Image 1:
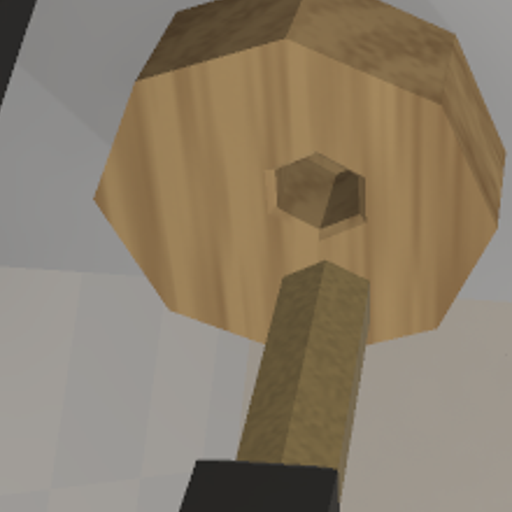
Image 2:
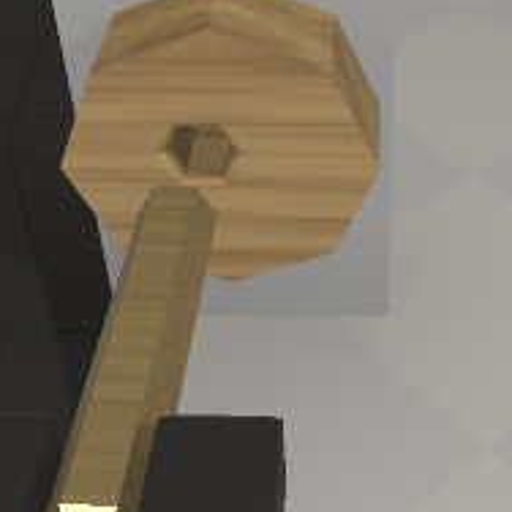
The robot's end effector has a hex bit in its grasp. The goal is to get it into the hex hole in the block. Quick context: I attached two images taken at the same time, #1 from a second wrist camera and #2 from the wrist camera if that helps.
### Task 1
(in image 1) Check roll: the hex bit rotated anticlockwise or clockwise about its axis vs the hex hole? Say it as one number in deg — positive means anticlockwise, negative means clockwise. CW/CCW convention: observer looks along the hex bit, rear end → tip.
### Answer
0
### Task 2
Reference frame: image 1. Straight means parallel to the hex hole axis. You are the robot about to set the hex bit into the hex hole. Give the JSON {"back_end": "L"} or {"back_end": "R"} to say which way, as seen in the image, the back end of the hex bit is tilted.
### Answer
{"back_end": "R"}
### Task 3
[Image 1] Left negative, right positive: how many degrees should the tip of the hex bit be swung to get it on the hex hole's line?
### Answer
2°
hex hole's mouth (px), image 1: (316, 196)
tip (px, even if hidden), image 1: (328, 293)
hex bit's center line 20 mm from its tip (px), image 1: (296, 445)
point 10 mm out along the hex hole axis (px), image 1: (297, 254)
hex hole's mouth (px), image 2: (200, 156)
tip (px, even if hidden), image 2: (179, 210)
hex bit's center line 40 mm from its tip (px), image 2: (105, 495)
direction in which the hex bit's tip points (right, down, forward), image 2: [0.00, -0.55, 0.84]
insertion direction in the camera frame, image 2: [0.00, -0.59, 0.81]
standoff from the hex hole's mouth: 15.7 mm
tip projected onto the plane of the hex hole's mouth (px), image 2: (197, 132)
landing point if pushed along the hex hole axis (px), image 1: (353, 200)
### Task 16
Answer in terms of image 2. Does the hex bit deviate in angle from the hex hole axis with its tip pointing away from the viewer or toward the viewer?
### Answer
away
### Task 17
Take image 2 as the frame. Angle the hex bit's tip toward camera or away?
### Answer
toward
